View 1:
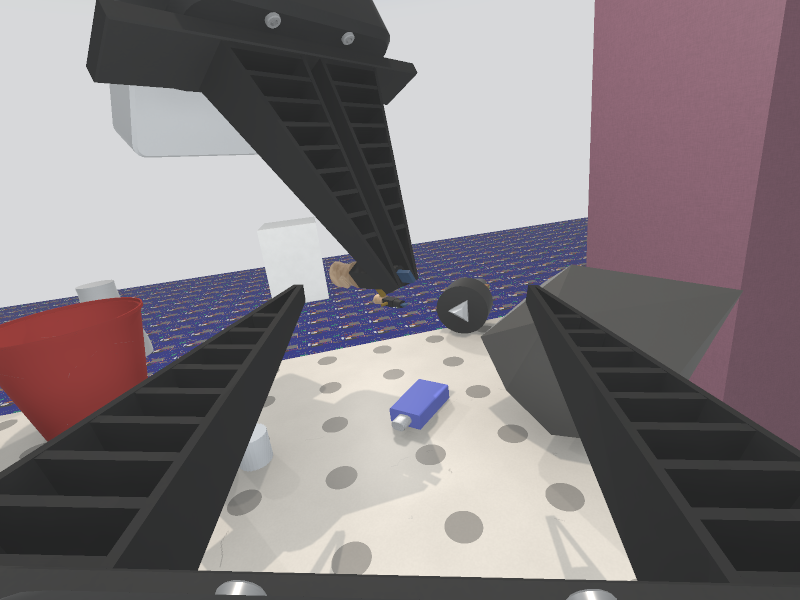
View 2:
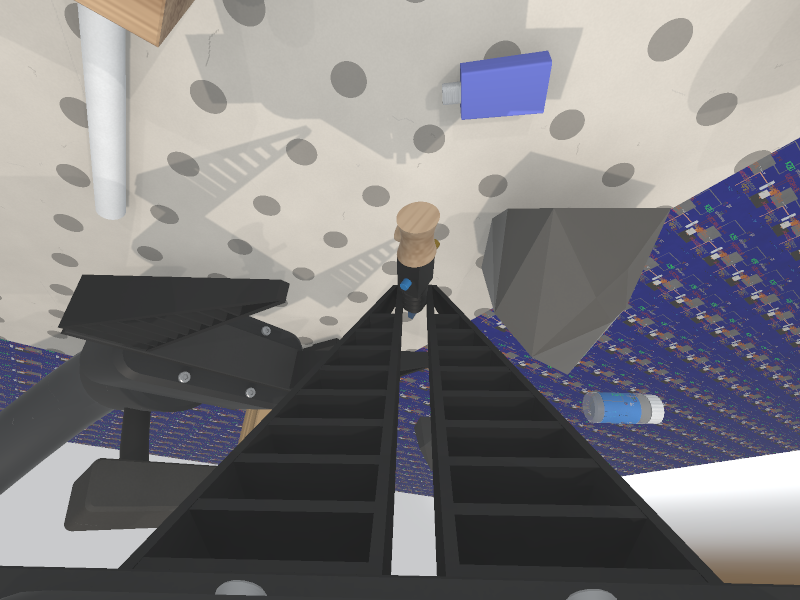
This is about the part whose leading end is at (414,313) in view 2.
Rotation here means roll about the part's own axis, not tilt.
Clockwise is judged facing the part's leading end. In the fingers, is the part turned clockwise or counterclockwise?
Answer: counterclockwise

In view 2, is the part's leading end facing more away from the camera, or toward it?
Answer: away

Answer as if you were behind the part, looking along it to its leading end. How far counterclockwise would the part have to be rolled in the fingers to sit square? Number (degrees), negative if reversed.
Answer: +30

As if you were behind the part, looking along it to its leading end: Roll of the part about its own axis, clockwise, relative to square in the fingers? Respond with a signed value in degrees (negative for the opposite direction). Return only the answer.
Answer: +30
